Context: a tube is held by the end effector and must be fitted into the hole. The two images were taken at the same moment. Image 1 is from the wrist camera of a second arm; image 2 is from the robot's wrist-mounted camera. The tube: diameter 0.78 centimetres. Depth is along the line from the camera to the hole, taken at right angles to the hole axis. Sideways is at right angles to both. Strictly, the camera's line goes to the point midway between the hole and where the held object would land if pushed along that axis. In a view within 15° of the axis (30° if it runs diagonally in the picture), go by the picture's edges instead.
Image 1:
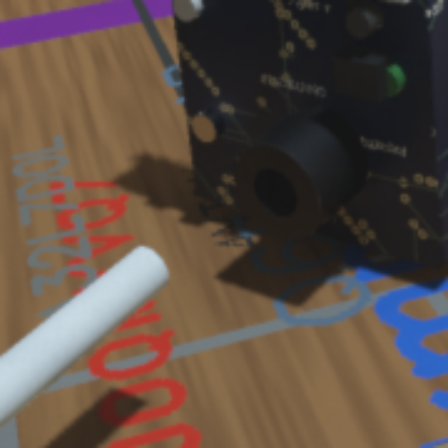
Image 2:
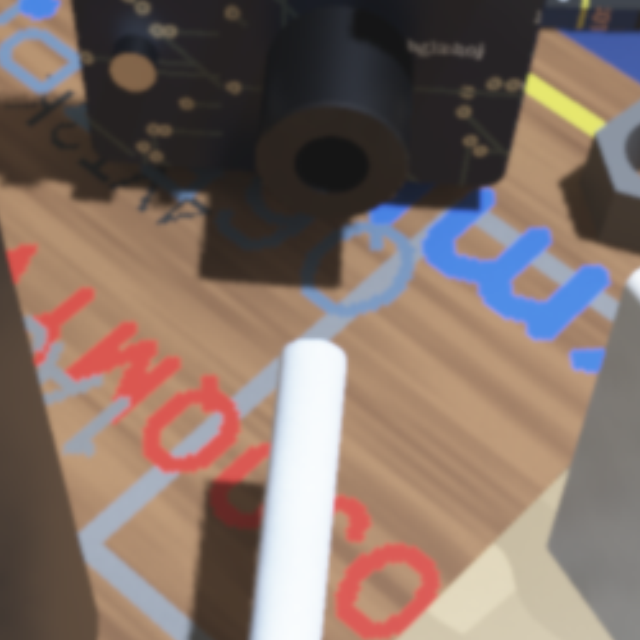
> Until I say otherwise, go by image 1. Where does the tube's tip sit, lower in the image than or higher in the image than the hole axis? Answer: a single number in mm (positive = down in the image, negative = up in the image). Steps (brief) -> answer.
Tip at (150, 267), hole at (275, 192)
Gap along the axis ≈ 33.5 mm
Pushed straight in, it lands at (271, 172)
Its miss has a component of 17.8 px up in the image
Scale that way ≈ 5.53 px/mm
Offset = 17.8 / 5.53 = 3.2 mm
Final answer: -3.2
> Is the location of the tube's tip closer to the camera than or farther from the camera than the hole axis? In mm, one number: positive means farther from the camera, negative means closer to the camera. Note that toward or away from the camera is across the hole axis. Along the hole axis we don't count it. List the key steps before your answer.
Image 1: tip at (150, 267), hole at (275, 192)
Image 2: tip at (312, 359), hole at (331, 165)
Let g be the gap along the axis, d the offset away from image 1's camera, and s the offset downward in image 1
s ≈ -3.2 mm
In image 1 it looks 23.1 mm out along the axis: 0.74 g + 0.67 d + 0.01 s = 23.1
In image 2 it looks -0.3 mm across the axis (right is positive): -0.74 d + 0.68 s = -0.3
Solving: g = 33.6 mm, d = -2.5 mm
Final answer: -2.5
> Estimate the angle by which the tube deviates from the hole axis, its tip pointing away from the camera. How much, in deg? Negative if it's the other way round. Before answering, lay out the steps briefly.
Tip at (150, 267)
20 mm back along its center line: (61, 341)
If it were straight, that would be at (61, 337)
The difference has a component of 3.2 px farther from the camera
At about 3.72 px/mm, that's 3.2 / 3.72 = 0.9 mm
Its back end leans asin(0.9 / 20) = 3° that way, so its tip points closer to the camera
Final answer: -3
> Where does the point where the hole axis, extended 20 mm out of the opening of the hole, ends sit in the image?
(207, 247)
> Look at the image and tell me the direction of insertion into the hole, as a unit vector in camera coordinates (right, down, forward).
[0.56, -0.29, 0.78]
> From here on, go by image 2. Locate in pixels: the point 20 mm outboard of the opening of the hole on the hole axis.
(321, 290)
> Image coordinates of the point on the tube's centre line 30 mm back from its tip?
(289, 592)
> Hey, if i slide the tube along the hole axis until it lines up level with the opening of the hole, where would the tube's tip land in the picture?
(330, 141)
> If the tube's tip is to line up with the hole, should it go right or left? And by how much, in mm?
Right, 0.4 mm
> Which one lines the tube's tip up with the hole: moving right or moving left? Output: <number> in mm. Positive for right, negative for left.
+0.4
